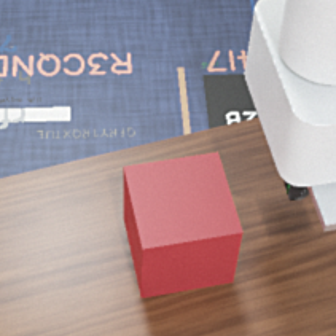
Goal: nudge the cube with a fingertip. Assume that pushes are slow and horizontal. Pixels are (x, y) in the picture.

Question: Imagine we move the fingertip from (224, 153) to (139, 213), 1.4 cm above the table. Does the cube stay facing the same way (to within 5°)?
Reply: No.
